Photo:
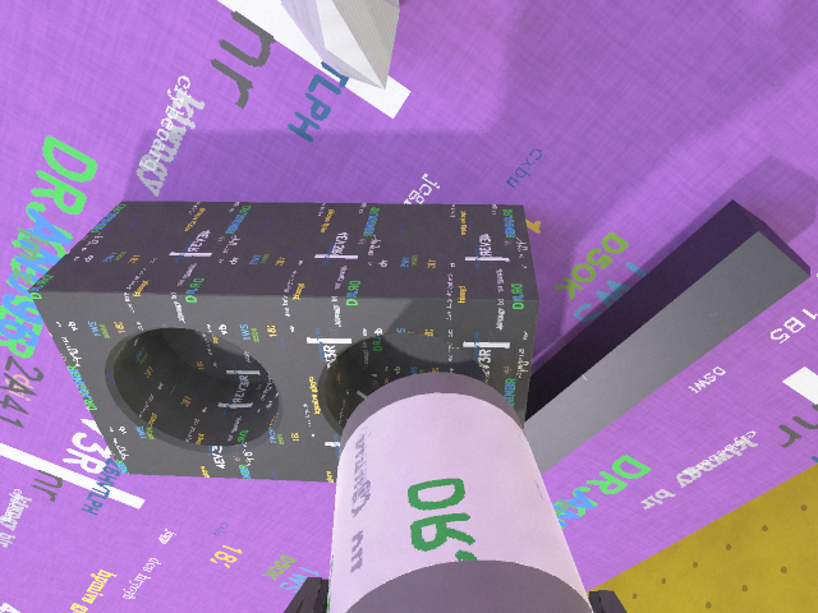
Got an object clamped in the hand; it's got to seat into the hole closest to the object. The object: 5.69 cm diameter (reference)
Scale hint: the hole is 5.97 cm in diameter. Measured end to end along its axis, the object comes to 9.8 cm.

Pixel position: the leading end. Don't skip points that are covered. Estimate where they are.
(431, 447)
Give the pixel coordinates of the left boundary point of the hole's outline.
(322, 394)
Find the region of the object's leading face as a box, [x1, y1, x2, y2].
[346, 374, 515, 511]
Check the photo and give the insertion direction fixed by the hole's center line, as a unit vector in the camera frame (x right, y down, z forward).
[0.06, -0.59, 0.80]
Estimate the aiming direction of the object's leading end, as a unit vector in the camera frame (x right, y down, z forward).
[-0.08, -0.42, 0.90]
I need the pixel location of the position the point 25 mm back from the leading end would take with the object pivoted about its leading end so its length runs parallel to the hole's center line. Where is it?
(427, 518)
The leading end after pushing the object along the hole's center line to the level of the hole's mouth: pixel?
(435, 391)
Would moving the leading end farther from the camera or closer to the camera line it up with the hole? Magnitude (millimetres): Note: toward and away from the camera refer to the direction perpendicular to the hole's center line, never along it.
6.5 mm farther
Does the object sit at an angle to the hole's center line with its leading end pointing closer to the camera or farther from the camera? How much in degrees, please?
12.2° farther
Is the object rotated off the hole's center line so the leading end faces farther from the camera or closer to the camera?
Farther
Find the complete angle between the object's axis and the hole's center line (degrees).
14.1
